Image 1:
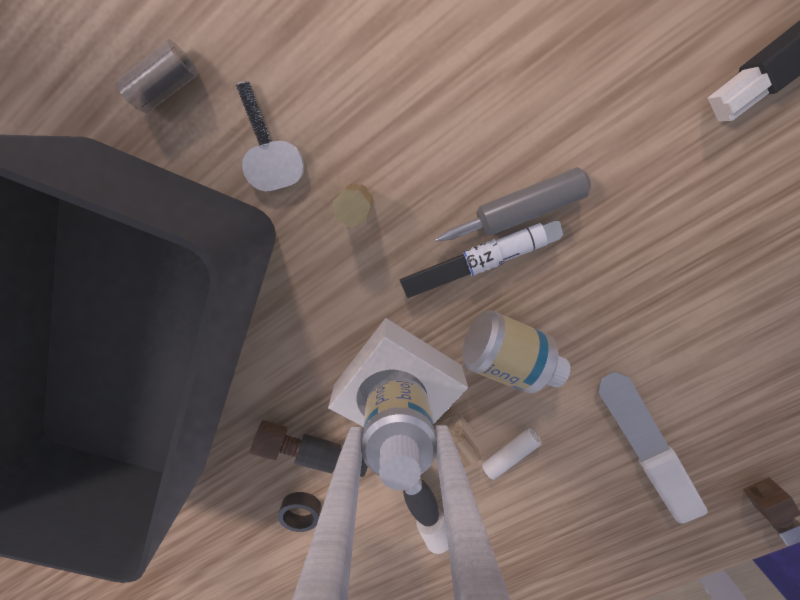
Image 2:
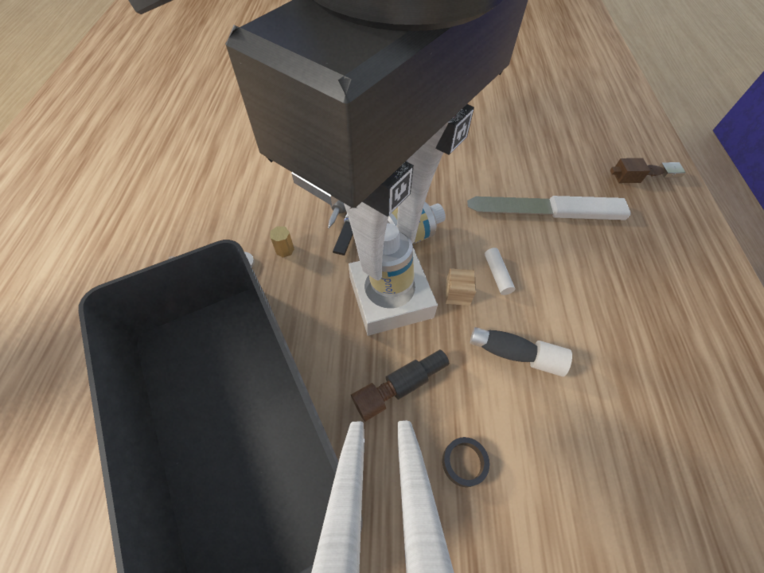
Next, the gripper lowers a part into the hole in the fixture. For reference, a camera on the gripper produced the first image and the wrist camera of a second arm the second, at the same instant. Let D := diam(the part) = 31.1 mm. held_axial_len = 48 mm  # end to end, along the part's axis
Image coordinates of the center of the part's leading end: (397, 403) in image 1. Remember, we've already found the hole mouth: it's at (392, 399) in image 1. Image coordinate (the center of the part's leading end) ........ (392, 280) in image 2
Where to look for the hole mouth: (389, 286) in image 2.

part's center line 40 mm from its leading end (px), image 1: (399, 457)
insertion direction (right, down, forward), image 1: [-0.01, -0.40, 0.92]
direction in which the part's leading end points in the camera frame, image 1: [-0.02, -0.25, 0.97]
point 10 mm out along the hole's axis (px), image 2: (390, 278)
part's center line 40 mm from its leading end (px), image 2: (387, 241)
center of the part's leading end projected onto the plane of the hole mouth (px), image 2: (392, 283)
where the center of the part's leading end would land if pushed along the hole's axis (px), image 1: (397, 399)
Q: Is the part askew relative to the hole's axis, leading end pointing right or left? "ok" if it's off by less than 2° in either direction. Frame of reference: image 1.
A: ok
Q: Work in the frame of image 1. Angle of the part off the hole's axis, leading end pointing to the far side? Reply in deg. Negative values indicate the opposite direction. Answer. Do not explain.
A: 9.0
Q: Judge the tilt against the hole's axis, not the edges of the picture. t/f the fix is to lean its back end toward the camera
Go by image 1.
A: false
